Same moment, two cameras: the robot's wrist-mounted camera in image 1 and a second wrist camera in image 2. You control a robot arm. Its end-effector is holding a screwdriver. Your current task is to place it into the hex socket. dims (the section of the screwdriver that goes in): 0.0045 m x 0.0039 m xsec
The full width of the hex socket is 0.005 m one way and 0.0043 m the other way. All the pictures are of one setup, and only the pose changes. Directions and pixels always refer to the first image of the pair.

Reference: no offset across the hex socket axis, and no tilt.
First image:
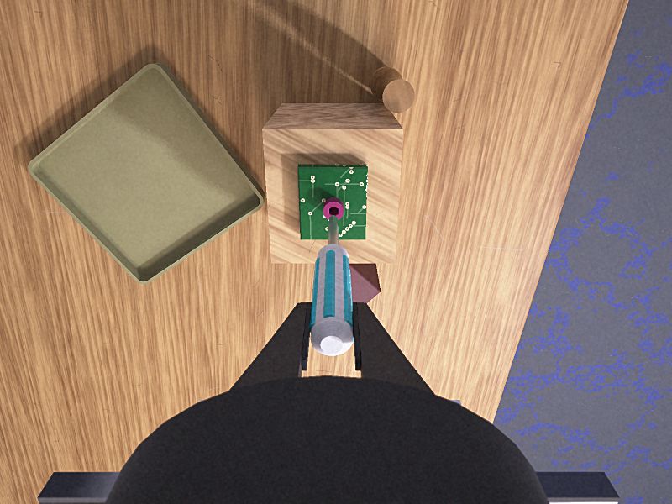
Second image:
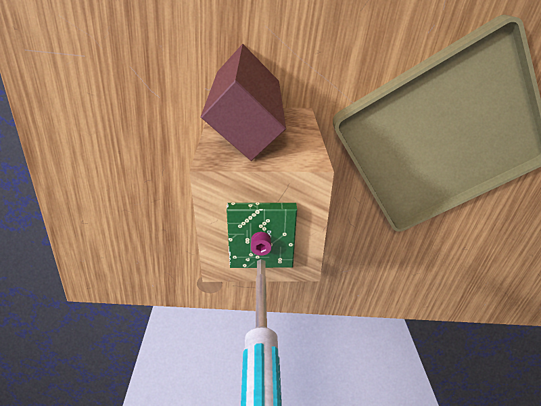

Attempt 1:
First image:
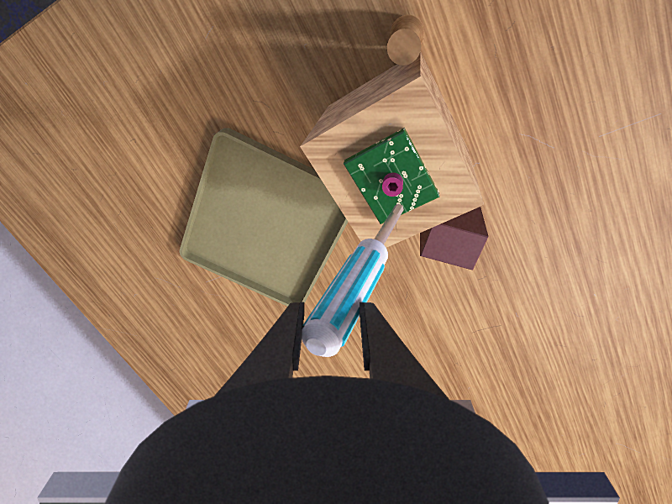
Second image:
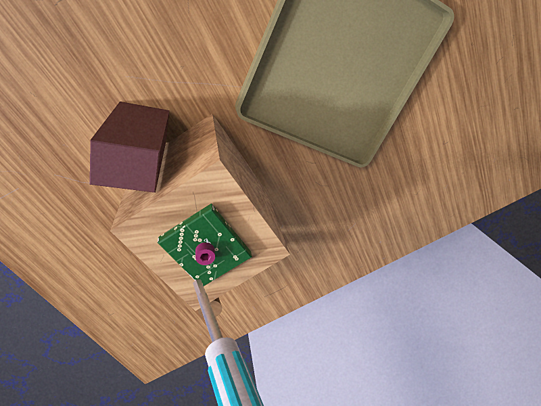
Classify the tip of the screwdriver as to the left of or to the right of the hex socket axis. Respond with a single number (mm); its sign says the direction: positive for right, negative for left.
4.1

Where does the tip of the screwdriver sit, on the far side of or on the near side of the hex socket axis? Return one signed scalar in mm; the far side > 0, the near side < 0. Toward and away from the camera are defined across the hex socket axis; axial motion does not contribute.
1.1

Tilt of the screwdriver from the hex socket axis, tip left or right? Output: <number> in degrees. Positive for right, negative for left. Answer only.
12

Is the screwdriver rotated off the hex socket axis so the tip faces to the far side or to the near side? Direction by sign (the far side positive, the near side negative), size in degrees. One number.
-1

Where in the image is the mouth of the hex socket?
(392, 187)

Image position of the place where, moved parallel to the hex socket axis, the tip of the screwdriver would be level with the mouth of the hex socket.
(400, 189)

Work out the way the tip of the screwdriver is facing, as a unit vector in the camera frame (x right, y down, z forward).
[0.36, -0.49, 0.79]

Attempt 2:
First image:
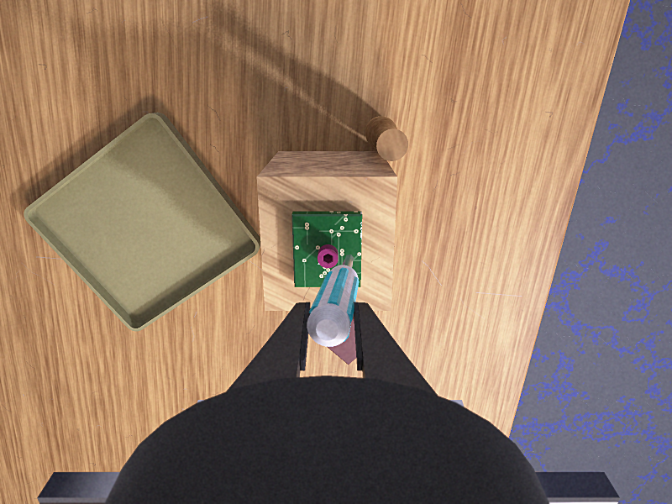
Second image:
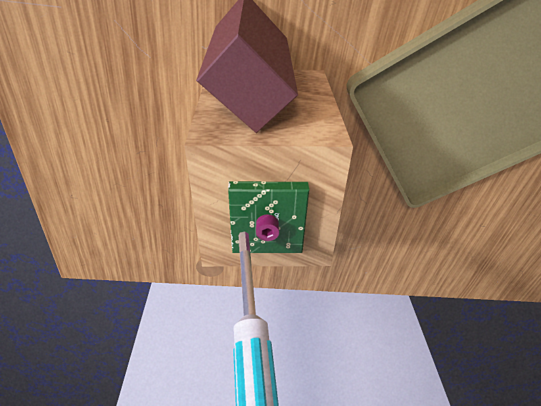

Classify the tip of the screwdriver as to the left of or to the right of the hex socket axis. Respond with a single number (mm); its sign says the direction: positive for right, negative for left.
10.5

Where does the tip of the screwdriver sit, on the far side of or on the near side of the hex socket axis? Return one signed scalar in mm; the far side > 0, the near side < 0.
-0.1

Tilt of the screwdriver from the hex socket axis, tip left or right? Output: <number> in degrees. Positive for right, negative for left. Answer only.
5

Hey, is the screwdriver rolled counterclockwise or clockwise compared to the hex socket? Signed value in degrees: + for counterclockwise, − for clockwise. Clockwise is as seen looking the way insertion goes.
-18

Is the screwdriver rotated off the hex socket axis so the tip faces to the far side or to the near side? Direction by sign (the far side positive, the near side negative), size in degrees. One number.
9

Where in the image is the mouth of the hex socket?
(327, 258)

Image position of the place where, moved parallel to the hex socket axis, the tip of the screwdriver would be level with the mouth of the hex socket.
(349, 258)

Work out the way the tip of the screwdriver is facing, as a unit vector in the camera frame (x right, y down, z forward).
[0.09, -0.19, 0.98]

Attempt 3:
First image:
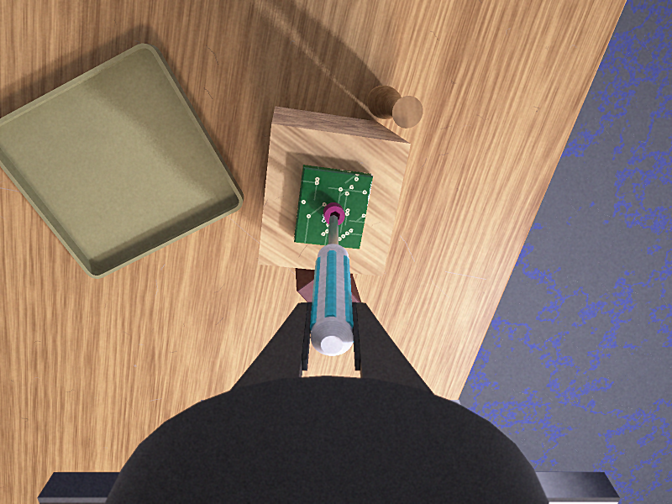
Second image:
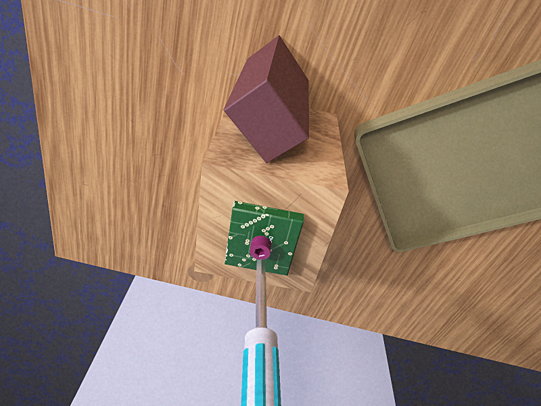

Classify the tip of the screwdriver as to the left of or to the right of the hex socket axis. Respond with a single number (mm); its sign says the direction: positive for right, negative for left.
-0.9

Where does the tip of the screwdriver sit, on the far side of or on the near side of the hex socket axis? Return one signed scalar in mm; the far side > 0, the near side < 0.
-0.9

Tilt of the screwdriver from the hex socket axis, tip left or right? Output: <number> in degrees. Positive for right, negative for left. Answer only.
7

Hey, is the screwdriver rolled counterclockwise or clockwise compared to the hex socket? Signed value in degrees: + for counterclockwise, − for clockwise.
5

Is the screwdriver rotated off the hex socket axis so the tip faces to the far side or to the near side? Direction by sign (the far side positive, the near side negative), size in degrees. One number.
-1

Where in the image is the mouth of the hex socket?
(334, 216)

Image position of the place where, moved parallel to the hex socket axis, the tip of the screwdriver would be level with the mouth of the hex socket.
(332, 215)

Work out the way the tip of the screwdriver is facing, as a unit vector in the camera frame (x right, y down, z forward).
[0.00, -0.43, 0.90]

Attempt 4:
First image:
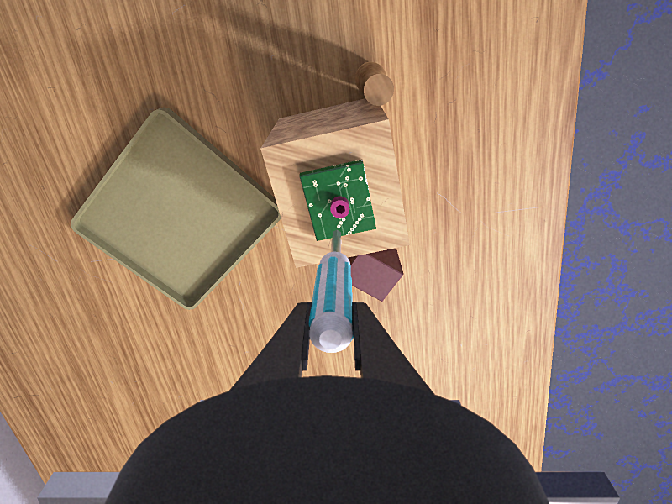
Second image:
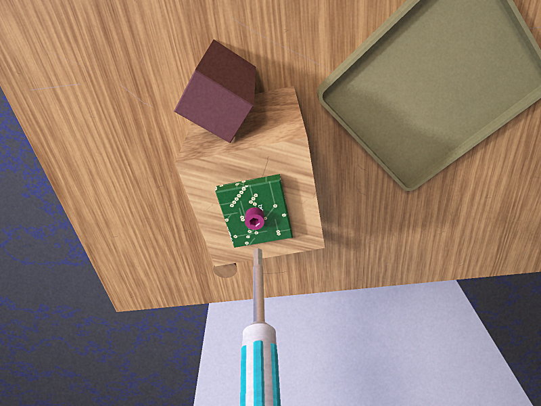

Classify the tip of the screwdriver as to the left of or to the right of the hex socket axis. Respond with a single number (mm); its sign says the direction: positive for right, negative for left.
-1.9

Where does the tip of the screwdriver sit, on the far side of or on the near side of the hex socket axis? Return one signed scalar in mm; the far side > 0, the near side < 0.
2.7

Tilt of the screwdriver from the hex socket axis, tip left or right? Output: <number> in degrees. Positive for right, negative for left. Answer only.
1

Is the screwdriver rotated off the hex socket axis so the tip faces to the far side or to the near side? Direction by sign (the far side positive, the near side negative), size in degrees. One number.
6

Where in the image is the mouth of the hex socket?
(340, 209)

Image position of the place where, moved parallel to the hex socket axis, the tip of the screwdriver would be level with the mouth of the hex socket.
(336, 214)

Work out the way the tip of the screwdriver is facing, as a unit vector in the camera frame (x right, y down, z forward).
[0.02, -0.34, 0.94]
